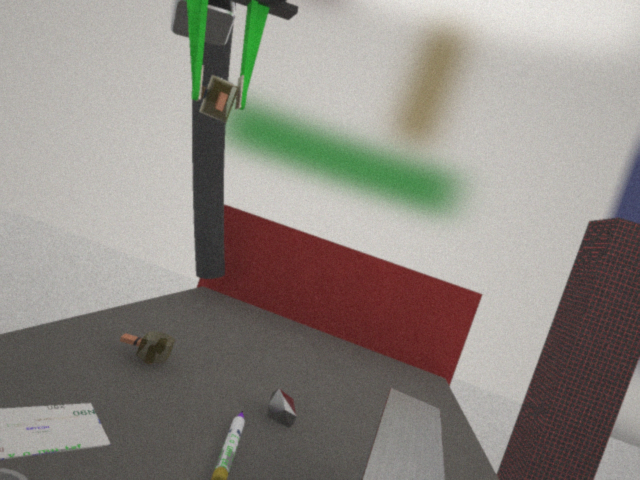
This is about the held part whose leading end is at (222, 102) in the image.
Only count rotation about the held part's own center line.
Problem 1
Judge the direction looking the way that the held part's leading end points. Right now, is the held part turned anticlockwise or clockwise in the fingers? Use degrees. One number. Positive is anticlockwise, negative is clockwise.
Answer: 11
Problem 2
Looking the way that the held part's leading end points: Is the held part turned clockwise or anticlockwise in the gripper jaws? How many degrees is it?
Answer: 11° anticlockwise
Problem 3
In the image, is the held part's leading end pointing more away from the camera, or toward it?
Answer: Toward
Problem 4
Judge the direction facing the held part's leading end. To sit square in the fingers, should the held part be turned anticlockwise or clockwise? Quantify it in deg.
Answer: 11° anticlockwise
